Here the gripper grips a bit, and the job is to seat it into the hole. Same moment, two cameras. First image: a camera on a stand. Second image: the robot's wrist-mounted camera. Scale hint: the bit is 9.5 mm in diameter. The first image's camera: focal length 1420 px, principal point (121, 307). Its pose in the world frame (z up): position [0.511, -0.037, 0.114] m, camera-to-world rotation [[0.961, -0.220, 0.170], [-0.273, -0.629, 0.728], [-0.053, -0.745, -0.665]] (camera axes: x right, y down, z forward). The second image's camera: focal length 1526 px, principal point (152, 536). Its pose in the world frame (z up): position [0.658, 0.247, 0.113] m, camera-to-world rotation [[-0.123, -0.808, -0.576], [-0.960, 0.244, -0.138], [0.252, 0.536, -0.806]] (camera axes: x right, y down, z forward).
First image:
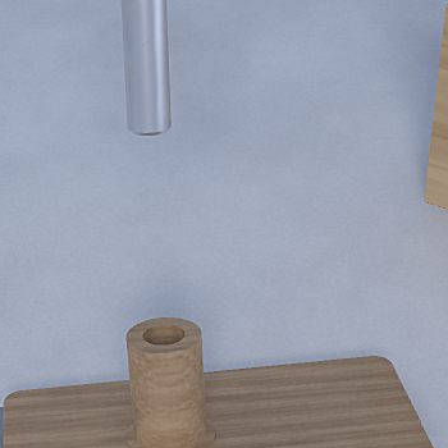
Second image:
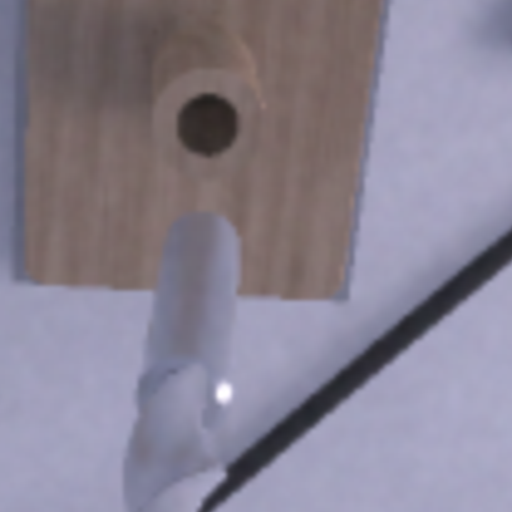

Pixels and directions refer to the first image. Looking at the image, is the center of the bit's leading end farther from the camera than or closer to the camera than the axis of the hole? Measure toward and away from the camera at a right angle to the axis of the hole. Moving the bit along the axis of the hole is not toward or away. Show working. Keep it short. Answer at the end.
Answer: The first image: leading end at (149, 130), hole at (163, 334)
The second image: leading end at (202, 245), hole at (208, 125)
Let g be the gap along the axis, d the offset away from the first image's camera, and s the offset to the right in the first image
s ≈ -0.1 mm
In the first image it looks 43.7 mm out along the axis: 0.88 g + 0.47 d = 43.7
In the second image it looks -2.2 mm across the axis (right is positive): -0.97 d + 0.24 s = -2.2
Solving: g = 48.5 mm, d = 2.2 mm
Answer: farther
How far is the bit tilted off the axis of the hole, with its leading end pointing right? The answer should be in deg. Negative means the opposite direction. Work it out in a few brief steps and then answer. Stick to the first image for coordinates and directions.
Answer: Leading end at (149, 130)
20 mm back along its center line: (145, 37)
If it were straight, that would be at (143, 39)
The difference has a component of 2.4 px right
At about 4.81 px/mm, that's 2.4 / 4.81 = 0.5 mm
Its tail end leans asin(0.5 / 20) = 1° that way, so its leading end points left
Answer: -1
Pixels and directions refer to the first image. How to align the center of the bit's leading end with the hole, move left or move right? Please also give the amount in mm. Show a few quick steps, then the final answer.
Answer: Leading end at (149, 130), hole at (163, 334)
Gap along the axis ≈ 48.4 mm
Pushed straight in, it lands at (163, 330)
Its miss has a component of 0.5 px left
Scale that way ≈ 4.38 px/mm
Offset = 0.5 / 4.38 = 0.1 mm
Answer: 0.1 mm right
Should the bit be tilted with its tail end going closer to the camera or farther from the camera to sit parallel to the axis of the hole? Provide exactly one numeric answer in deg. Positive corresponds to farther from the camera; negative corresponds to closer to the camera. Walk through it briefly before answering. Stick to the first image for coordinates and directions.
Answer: If it were straight, the bit would be seen about 70° from end-on
It's seen about 74° from end-on
Its tail end leans 74 - 70 = 4° farther from the camera, so its leading end points closer to the camera
Answer: -4
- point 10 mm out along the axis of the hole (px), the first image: (161, 295)
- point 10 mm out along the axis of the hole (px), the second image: (210, 146)
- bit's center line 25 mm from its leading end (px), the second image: (192, 322)
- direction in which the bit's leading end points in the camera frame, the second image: [0.07, -0.51, 0.86]
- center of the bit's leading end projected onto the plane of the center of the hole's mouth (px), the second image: (193, 124)
